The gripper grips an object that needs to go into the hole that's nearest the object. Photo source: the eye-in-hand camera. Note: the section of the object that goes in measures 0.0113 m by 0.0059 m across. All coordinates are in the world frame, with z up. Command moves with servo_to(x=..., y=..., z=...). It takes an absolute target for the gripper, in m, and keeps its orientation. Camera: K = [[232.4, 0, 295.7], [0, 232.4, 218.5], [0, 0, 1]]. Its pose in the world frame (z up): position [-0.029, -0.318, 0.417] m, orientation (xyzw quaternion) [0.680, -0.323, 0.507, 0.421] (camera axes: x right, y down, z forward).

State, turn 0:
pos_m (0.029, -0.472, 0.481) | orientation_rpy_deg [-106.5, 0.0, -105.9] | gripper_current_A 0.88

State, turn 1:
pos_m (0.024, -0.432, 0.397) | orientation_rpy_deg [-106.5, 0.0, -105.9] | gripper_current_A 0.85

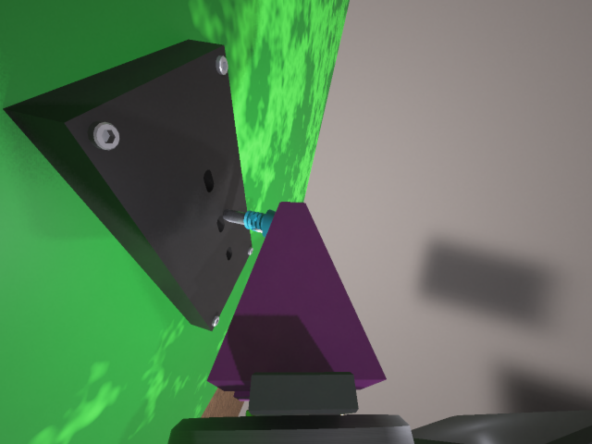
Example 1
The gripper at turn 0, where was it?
(0.029, -0.472, 0.481)
